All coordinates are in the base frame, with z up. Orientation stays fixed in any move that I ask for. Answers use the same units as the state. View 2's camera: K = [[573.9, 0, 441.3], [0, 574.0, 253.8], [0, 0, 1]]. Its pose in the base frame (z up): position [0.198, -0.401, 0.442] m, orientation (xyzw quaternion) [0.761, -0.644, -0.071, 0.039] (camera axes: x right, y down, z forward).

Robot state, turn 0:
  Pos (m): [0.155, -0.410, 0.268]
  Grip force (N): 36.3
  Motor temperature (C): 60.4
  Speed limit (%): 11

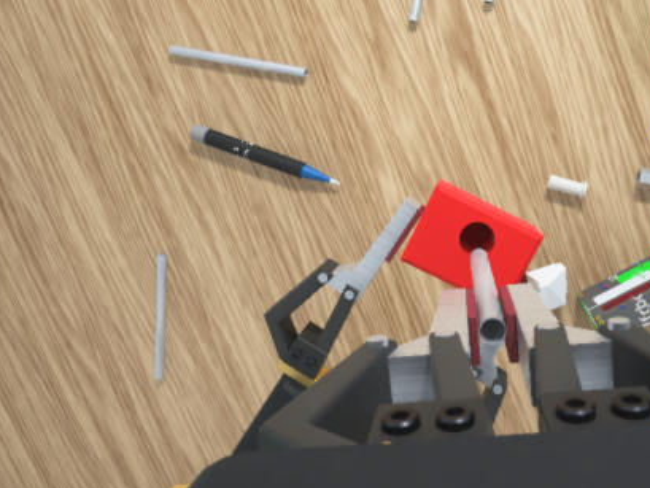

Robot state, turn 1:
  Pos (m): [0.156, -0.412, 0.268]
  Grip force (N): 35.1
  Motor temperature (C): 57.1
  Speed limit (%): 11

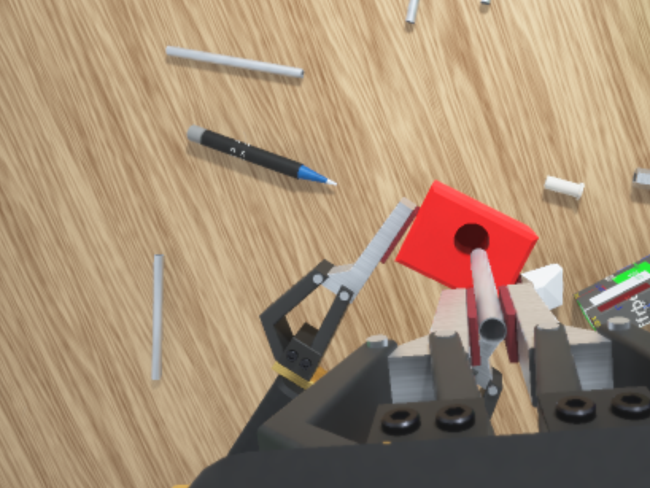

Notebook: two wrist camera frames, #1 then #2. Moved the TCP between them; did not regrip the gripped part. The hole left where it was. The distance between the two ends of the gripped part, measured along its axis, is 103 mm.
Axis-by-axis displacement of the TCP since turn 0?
[0.001, -0.002, 0.000]

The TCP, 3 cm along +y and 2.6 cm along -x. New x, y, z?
[0.130, -0.382, 0.268]

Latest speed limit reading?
11%
